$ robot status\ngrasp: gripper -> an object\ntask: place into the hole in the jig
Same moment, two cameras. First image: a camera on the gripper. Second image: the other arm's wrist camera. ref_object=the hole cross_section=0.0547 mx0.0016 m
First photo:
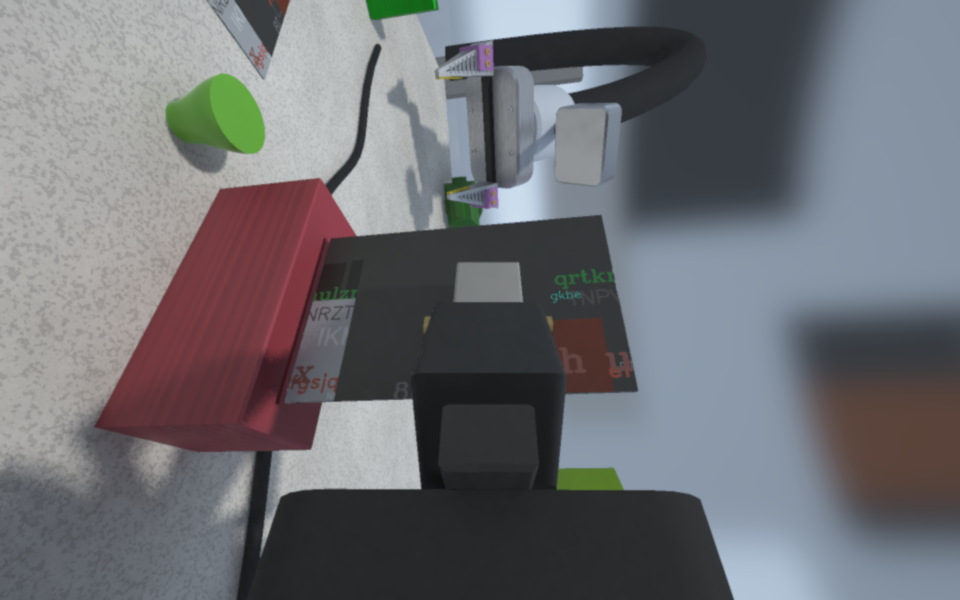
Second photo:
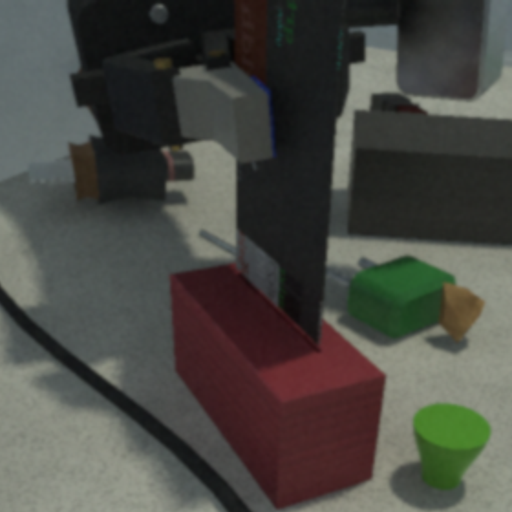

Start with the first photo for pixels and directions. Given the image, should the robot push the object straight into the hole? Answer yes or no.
Yes. It's lined up and straight, so push it straight in.
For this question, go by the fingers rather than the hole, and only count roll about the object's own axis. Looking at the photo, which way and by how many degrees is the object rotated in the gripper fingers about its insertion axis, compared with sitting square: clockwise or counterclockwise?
counterclockwise, 9.6°
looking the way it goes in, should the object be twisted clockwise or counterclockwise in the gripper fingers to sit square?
clockwise
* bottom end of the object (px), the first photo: [310, 310]
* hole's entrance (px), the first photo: [305, 310]
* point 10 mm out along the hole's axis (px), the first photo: [337, 308]
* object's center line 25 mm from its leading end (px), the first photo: [393, 305]
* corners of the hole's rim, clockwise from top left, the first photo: [324, 238], [326, 241], [280, 402], [277, 400]
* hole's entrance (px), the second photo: [275, 308]
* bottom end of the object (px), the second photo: [274, 303]
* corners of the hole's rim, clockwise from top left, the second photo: [236, 273], [240, 272], [321, 349], [316, 350]
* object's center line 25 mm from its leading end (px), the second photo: [277, 221]
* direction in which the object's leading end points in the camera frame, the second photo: [-0.04, 0.80, 0.60]
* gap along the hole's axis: 0.16 cm
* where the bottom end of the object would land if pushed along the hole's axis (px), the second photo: [274, 308]
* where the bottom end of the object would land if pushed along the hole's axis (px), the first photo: [305, 310]
